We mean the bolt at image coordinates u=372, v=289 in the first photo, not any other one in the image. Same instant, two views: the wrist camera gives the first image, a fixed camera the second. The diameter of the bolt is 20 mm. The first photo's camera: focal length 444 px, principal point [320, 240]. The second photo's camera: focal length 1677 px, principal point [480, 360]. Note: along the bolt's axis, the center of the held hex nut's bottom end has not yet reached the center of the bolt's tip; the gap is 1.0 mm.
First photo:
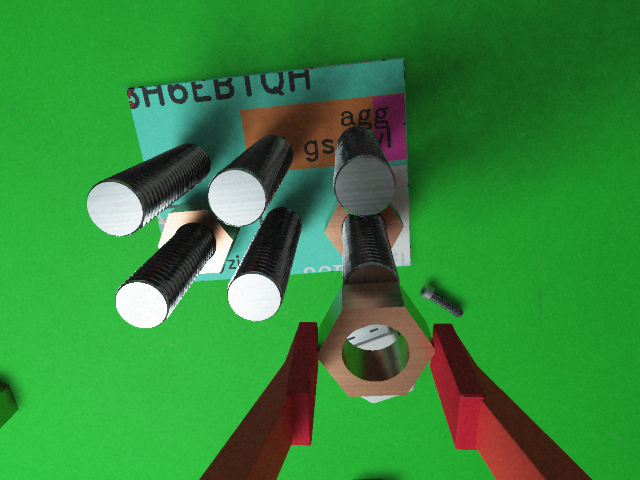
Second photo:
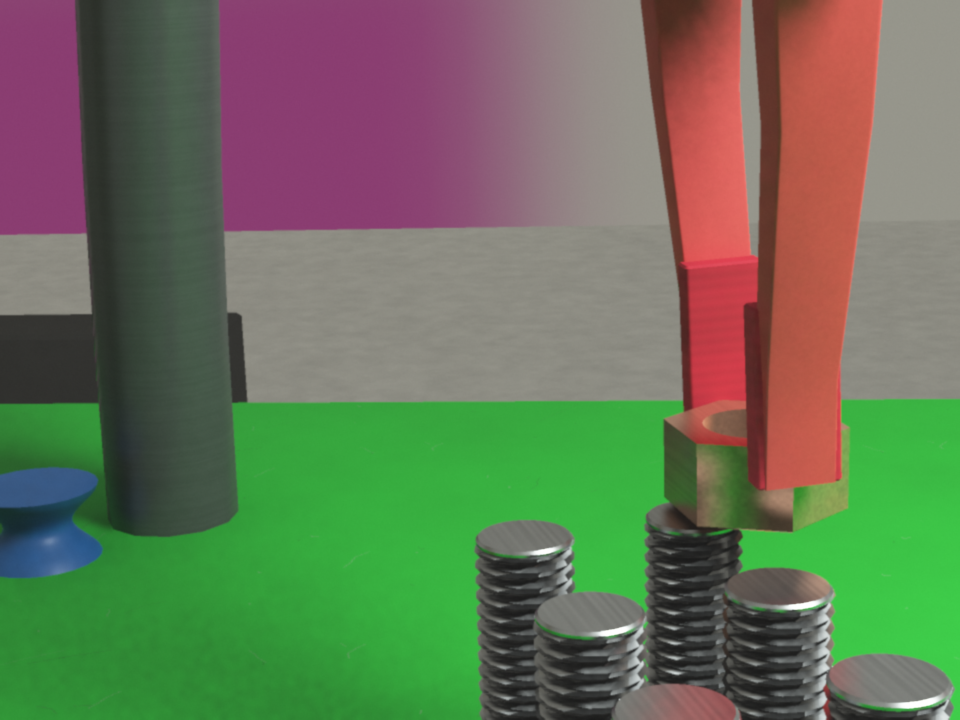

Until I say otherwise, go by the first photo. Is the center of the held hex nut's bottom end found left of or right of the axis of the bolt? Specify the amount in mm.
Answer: 1.4 mm left

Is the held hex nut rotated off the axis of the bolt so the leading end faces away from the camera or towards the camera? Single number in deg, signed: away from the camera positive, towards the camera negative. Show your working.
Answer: Leading end at [372, 324]
10 mm back along its center line: [374, 341]
If it were straight, that would be at [374, 341]
The difference has a component of 0.0 px towards the camera
At about 2.64 px/mm, that's 0.0 / 2.64 = 0.0 mm
Its back end leans asin(0.0 / 10) = 0° that way
Answer: 0

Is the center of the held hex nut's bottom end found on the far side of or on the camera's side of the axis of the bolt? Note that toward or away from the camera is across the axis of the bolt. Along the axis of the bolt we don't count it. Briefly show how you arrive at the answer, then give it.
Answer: The first photo: leading end at [372, 324], bolt at [372, 289]
The second photo: leading end at [754, 503], bolt at [693, 514]
Let g be the gap along the axis, d the offset away from the first photo's camera, and s the offset to the right in the first photo
s ≈ -1.4 mm
In the first photo it looks 11.9 mm out along the axis: 0.46 g + 0.89 d + 0.01 s = 11.9
In the second photo it looks 2.3 mm out along the axis: 0.94 g + 0.14 d + 0.3 s = 2.3
Solving: g = 1.0 mm, d = 12.9 mm
Answer: far side
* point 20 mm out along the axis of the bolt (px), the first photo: [376, 320]
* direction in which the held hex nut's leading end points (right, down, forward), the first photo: [0.05, -0.35, 0.93]
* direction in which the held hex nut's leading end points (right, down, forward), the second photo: [0.03, 0.97, 0.24]
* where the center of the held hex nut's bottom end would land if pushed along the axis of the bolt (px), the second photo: [754, 508]
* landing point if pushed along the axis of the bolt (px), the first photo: [371, 323]
